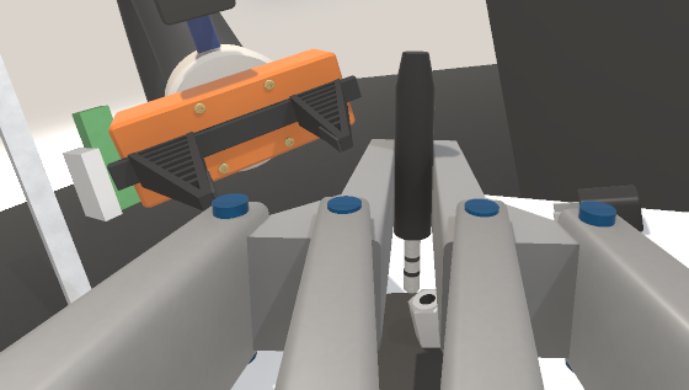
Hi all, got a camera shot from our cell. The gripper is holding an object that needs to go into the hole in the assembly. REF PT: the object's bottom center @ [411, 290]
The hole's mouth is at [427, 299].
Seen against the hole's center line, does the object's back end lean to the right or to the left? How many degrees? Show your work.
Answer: Bottom at [411, 290]
50 mm back along its center line: [415, 64]
If it were straight, that would be at [358, 70]
The difference has a component of 56.2 px to the right
At about 5.01 px/mm, that's 56.2 / 5.01 = 11.2 mm
Its back end leans asin(11.2 / 50) = 13° that way, so its bottom points to the left
Answer: right, 13°
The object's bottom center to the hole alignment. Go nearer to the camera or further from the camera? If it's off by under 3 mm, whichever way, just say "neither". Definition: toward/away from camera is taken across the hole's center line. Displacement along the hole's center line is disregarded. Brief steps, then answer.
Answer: Bottom at [411, 290], hole at [427, 299]
Gap along the axis ≈ 6.6 mm
Pushed straight in, it lands at [417, 316]
Its miss has a component of 13.6 px nearer to the camera
Scale that way ≈ 2.78 px/mm
Offset = 13.6 / 2.78 = 4.9 mm
Answer: further
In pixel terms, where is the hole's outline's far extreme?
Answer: [426, 294]
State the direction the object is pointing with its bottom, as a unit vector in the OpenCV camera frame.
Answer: [-0.01, 0.98, 0.19]
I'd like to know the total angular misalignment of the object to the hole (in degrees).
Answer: 13°
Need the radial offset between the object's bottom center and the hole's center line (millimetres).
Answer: 5.8 mm
